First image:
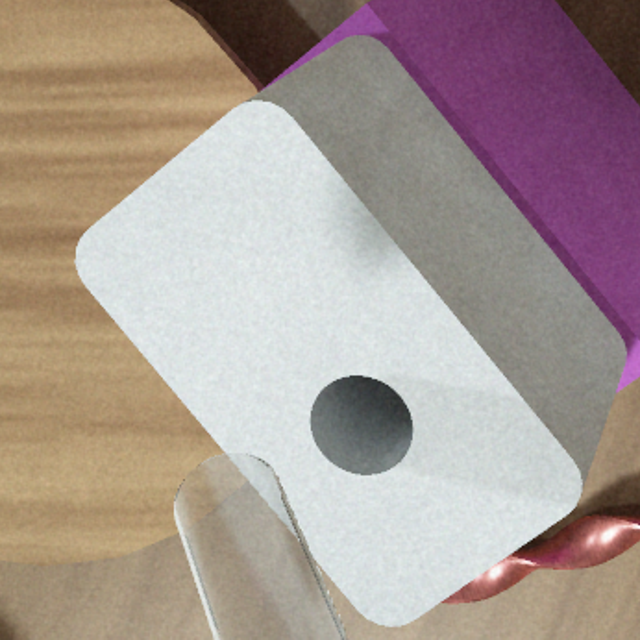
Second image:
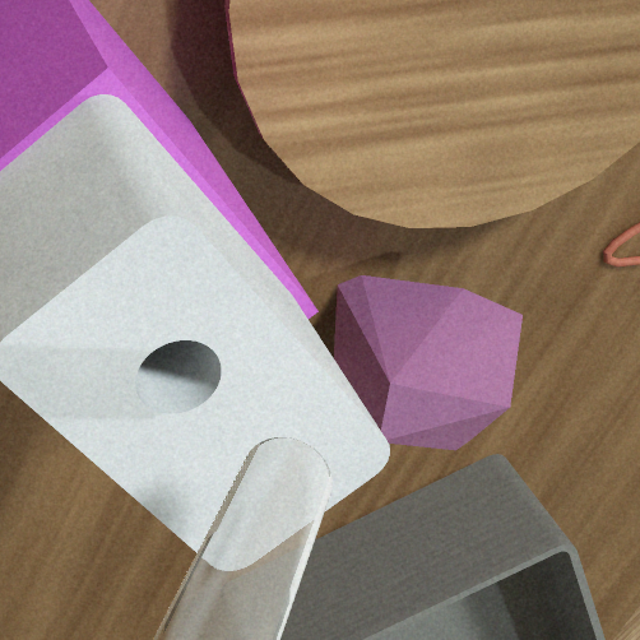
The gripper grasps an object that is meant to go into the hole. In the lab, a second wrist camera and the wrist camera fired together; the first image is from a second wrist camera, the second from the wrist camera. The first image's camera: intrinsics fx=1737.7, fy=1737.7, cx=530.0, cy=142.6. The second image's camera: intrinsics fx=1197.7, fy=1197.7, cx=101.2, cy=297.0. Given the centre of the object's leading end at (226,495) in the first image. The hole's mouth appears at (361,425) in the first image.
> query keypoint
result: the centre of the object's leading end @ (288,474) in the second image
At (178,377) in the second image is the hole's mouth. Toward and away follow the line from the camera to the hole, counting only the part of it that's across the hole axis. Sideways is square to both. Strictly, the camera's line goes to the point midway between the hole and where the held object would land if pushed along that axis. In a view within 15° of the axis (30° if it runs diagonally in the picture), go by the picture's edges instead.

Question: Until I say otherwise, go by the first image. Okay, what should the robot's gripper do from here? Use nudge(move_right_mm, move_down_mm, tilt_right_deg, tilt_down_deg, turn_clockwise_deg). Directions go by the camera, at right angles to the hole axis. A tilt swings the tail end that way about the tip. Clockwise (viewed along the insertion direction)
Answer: nudge(8.5, 0.7, -31, -9, 0)
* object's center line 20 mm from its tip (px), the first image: (270,611)
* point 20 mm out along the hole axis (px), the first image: (310,499)
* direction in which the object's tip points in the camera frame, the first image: [-0.36, -0.38, 0.85]
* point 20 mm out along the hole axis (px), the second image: (218,467)
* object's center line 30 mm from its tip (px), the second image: (231,608)
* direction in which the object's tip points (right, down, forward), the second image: [0.33, -0.33, 0.88]
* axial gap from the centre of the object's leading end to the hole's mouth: 22.1 mm
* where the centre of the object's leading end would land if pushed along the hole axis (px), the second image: (237,375)
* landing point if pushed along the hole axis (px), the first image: (290,415)
